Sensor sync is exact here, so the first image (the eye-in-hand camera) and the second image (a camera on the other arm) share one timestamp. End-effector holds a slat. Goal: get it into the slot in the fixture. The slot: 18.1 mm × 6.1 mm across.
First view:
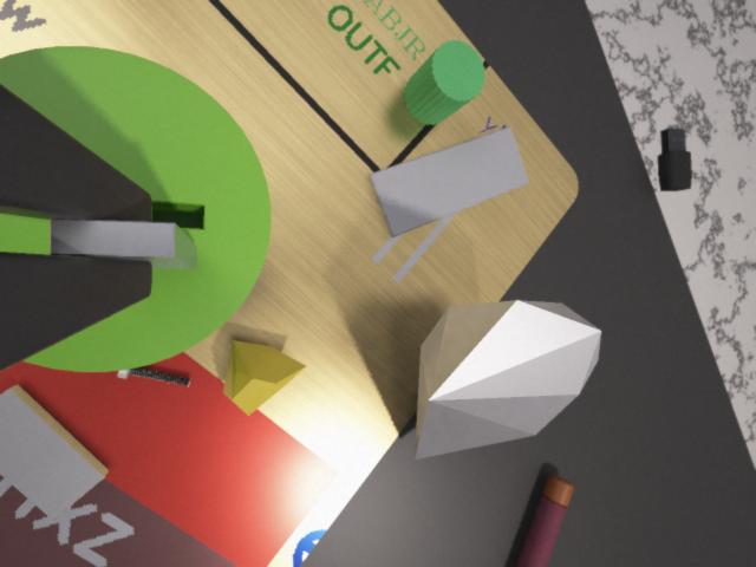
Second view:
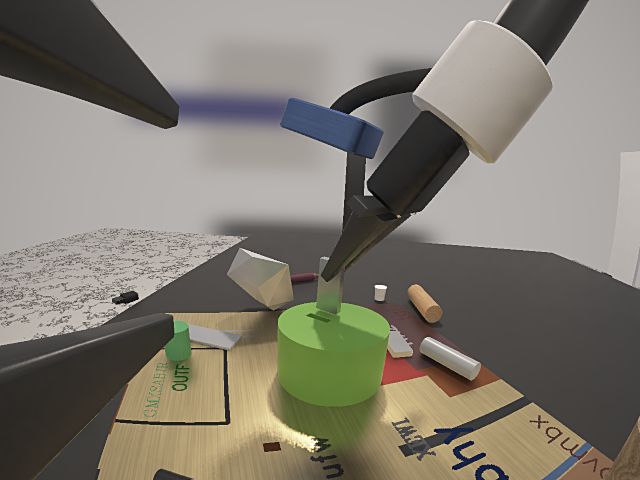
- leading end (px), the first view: (158, 257)
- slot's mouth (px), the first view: (165, 214)
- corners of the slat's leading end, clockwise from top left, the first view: (117, 244), (197, 246), (197, 269), (117, 268)
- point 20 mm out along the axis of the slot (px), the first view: (153, 200)
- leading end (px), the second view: (328, 310)
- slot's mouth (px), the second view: (318, 317)
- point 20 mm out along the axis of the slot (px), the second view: (320, 291)
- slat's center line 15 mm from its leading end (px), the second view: (329, 291)
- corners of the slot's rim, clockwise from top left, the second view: (305, 315), (310, 312), (331, 319), (327, 322)
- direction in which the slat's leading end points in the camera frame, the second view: [-0.08, 0.97, 0.23]
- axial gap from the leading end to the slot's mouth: 2.5 mm
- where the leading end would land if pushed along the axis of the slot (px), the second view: (327, 313)
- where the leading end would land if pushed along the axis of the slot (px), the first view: (159, 257)

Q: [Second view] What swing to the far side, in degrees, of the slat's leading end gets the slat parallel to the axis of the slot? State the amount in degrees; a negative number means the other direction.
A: -2

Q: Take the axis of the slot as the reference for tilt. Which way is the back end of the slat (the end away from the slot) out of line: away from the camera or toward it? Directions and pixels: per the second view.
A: Toward it

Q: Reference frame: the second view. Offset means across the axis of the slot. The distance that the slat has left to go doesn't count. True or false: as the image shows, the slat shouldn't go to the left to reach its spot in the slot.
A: False

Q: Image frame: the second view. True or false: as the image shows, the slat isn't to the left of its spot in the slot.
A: True

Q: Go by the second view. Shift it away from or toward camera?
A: Toward

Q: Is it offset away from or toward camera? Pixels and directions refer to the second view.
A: Away

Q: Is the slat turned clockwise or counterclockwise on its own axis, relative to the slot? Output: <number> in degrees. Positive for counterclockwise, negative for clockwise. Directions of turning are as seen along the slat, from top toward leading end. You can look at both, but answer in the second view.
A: +1

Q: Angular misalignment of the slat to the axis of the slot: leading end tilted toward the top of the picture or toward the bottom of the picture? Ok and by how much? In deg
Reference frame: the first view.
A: 1° down
